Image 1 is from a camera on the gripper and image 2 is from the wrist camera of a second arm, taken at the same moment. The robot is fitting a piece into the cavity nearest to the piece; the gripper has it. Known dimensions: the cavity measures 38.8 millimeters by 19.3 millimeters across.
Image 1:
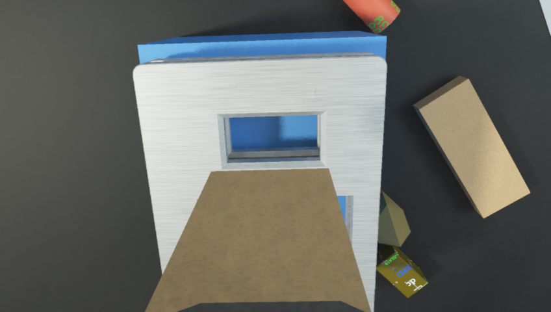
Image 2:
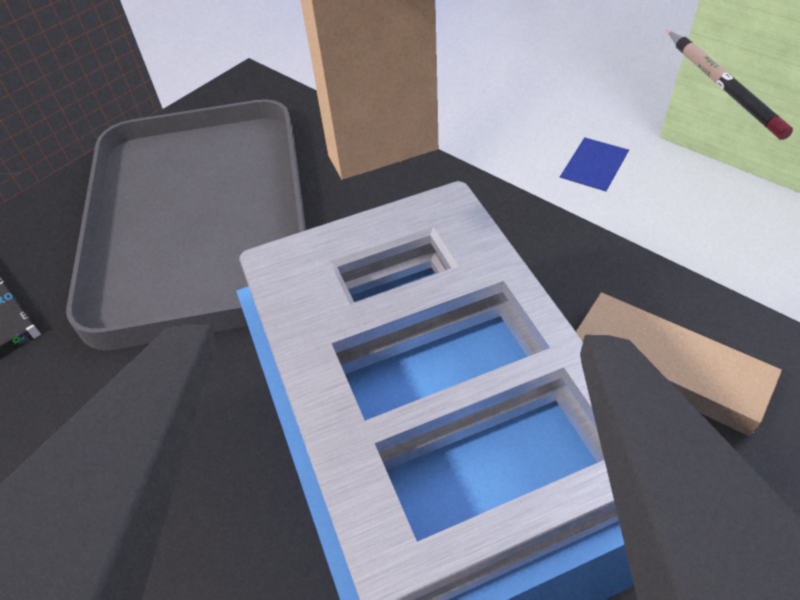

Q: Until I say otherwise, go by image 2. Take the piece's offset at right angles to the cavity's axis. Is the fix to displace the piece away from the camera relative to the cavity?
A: No
